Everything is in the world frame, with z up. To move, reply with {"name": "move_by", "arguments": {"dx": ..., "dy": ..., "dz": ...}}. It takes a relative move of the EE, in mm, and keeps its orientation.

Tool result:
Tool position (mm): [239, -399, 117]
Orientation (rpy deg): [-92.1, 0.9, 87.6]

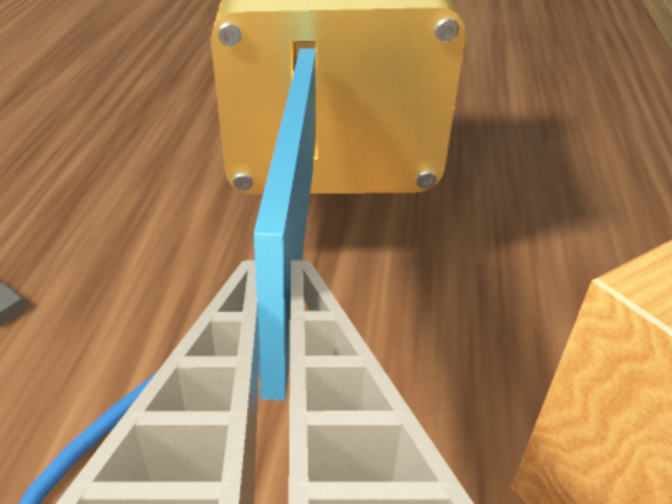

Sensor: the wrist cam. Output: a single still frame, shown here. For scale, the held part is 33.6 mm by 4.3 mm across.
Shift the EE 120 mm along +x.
{"name": "move_by", "arguments": {"dx": 120, "dy": 0, "dz": 0}}
